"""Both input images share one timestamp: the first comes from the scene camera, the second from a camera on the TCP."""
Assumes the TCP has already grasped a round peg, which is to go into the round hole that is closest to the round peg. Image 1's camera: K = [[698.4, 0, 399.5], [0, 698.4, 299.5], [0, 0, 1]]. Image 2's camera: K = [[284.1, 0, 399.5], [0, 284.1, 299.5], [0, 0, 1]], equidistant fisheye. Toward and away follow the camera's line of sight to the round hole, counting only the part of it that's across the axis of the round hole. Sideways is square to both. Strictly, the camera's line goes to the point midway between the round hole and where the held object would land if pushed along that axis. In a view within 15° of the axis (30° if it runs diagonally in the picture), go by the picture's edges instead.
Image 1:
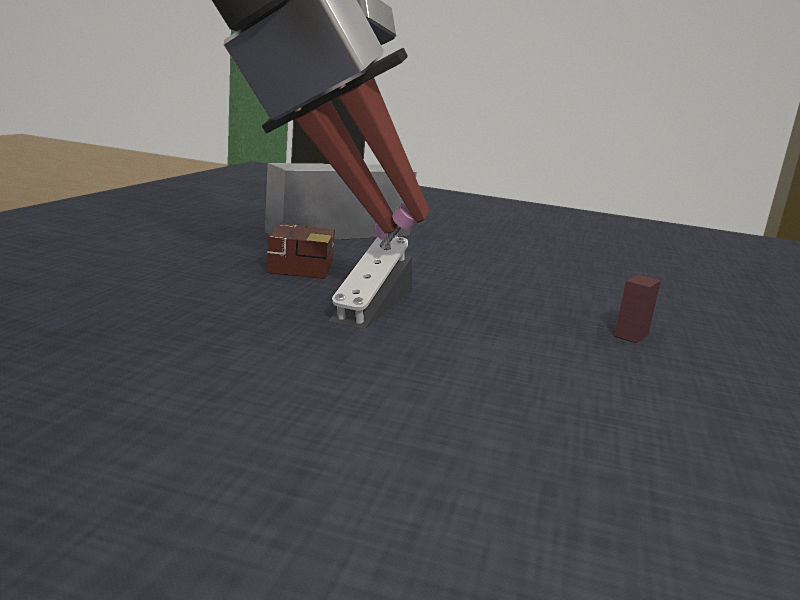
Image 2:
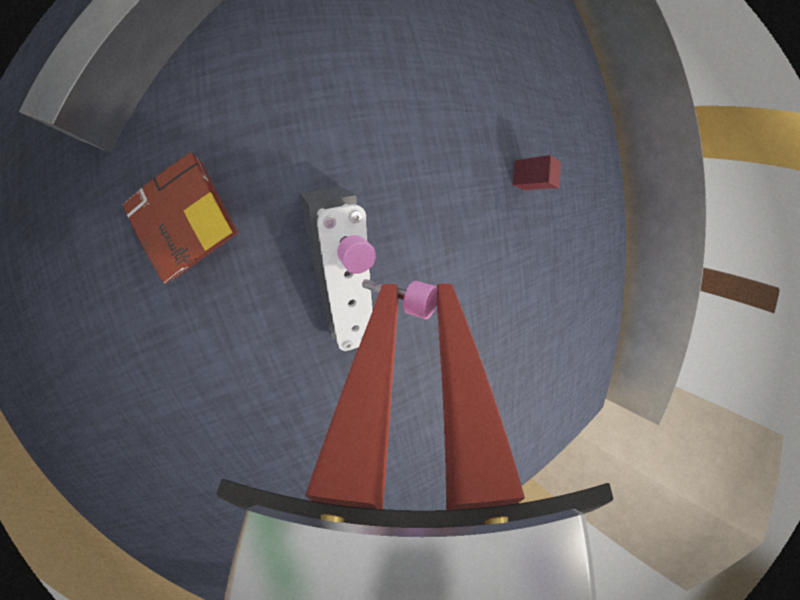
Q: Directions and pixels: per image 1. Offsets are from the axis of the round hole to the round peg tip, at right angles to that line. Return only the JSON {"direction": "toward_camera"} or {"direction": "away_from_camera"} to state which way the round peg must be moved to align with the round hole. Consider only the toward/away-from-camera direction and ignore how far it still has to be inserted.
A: {"direction": "away_from_camera"}
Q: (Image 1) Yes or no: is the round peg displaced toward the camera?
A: Yes
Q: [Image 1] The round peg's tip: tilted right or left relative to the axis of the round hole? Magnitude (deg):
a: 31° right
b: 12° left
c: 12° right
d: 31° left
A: d
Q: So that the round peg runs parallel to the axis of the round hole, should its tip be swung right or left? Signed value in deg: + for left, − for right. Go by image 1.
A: -31
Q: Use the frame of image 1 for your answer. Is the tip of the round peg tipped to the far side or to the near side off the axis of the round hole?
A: far side
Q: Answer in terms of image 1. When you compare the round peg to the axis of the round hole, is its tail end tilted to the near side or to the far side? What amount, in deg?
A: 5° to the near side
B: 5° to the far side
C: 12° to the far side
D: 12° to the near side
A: D
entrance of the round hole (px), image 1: (377,261)
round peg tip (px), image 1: (382,247)
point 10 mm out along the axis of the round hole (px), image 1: (376,249)
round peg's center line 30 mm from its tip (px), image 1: (404,218)
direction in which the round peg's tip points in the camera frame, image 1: [-0.51, 0.60, 0.62]
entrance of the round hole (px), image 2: (348,274)
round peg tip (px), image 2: (363,283)
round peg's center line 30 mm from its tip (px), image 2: (416,298)
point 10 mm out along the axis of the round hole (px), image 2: (354,283)
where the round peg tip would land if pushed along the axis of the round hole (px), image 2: (355,272)
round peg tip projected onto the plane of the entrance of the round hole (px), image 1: (382,262)
